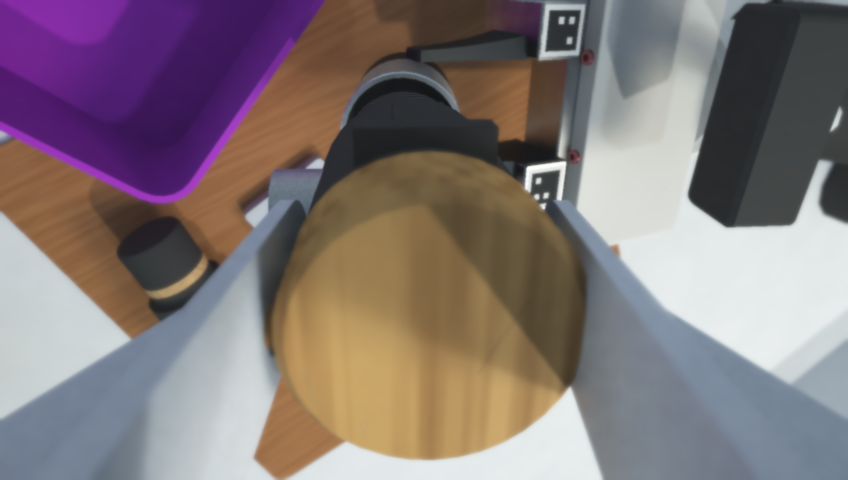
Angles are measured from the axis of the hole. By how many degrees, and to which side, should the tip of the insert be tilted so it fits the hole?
3.5° to the right
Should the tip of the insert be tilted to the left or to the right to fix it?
The tip should be tilted to the right.
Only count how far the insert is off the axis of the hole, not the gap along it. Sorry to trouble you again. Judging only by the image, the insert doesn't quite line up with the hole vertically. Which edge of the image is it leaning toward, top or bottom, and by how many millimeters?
Top, 1.8 mm
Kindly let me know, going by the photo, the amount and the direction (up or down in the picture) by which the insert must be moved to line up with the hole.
Down, 1.8 mm
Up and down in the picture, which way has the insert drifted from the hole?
Up
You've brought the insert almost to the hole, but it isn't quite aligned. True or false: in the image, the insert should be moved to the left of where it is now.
True
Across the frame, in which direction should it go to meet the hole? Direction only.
left
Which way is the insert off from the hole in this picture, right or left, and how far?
Right, 0.7 mm
